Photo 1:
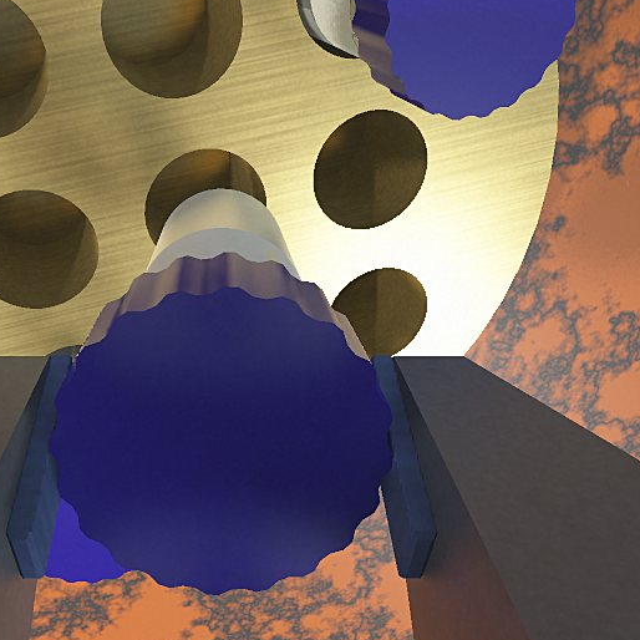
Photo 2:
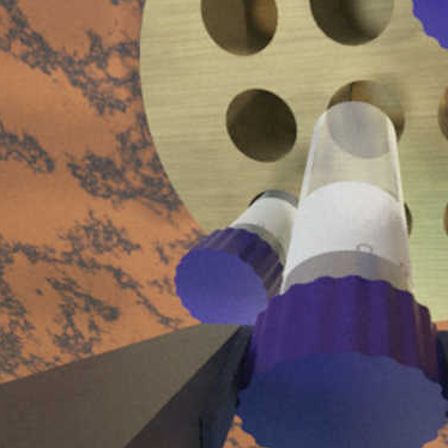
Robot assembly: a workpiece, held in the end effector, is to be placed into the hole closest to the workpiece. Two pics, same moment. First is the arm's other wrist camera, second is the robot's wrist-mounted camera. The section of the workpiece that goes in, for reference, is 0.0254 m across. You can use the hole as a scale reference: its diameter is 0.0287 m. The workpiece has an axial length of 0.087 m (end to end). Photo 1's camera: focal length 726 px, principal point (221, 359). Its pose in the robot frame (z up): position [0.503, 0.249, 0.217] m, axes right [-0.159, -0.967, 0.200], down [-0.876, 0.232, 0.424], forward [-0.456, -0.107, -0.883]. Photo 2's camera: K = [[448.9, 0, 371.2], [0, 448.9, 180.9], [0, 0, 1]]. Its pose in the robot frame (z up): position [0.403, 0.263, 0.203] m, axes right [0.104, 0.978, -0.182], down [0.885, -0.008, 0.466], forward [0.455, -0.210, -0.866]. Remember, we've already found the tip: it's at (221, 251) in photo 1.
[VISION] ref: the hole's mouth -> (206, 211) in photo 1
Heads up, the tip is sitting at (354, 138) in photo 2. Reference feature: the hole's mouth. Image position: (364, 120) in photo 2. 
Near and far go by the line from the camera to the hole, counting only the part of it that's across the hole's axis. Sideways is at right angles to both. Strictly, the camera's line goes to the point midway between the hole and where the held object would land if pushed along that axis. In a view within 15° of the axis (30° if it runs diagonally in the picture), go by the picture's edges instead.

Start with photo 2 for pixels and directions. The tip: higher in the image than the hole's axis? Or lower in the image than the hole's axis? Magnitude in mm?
Higher, 0.2 mm
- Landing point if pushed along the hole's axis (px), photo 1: (200, 212)
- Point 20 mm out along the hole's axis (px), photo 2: (351, 136)
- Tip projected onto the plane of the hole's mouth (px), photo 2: (368, 120)
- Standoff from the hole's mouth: 22.6 mm
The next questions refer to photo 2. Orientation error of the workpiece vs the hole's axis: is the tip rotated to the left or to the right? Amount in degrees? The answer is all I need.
Left, 12°
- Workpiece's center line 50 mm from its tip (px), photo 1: (221, 327)
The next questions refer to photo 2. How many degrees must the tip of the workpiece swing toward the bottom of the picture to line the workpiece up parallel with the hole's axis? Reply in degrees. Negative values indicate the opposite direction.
12
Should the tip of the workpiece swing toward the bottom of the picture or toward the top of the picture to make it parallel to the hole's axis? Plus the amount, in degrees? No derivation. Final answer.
Down, 12°
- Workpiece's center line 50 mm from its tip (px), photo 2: (349, 247)
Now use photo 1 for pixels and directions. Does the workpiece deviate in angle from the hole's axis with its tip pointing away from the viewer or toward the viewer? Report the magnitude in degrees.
Away, 16°
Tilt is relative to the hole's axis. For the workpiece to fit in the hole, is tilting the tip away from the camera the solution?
No
